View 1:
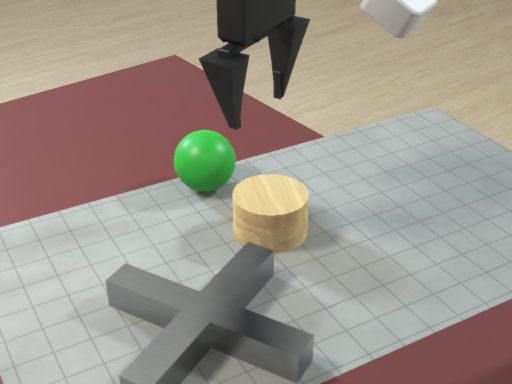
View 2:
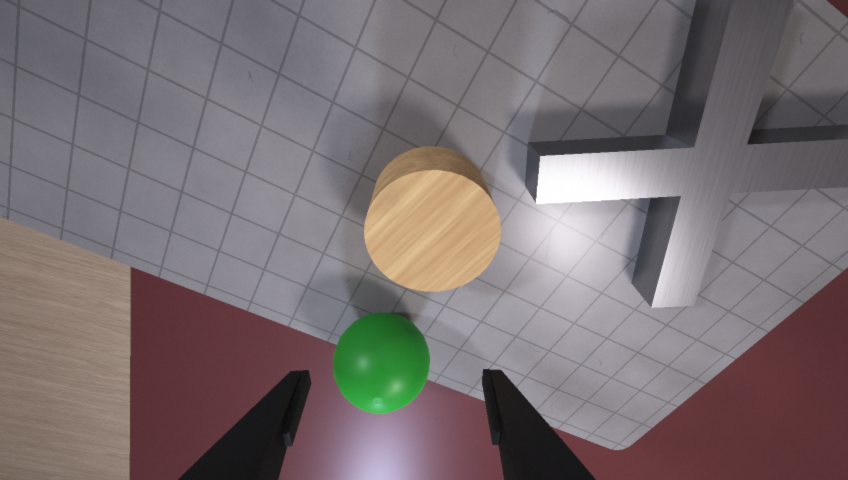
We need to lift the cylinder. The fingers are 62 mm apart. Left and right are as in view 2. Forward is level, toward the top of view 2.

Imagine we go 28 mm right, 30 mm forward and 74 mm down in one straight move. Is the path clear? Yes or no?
No
